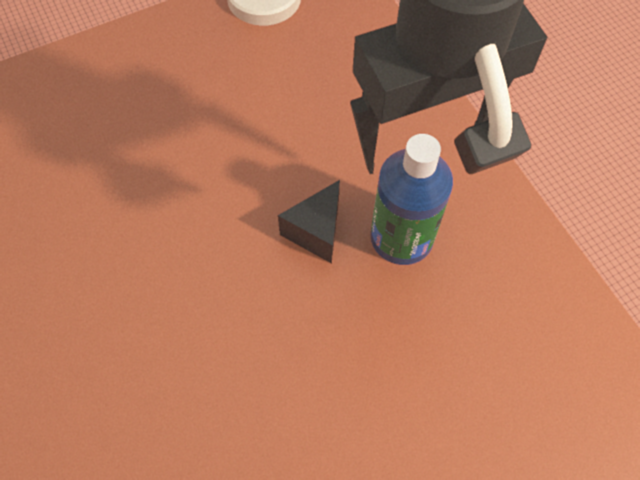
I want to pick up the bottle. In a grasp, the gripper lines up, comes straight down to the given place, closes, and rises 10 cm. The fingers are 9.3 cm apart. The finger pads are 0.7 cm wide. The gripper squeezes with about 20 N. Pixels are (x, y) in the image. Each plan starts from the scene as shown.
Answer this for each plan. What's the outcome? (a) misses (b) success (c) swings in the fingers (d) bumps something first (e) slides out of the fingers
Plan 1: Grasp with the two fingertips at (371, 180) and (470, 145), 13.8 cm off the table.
b
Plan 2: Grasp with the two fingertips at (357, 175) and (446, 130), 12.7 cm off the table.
e
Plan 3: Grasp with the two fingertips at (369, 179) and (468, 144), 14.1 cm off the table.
b
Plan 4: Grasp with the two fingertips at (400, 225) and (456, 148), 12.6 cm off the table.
e
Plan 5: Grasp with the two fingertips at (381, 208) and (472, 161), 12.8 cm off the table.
e
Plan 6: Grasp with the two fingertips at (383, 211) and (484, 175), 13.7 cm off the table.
a
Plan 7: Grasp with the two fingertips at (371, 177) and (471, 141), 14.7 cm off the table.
b
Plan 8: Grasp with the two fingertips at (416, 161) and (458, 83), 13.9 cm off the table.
d
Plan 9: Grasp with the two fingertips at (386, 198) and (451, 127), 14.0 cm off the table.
b
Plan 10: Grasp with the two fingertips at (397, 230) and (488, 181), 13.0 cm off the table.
a
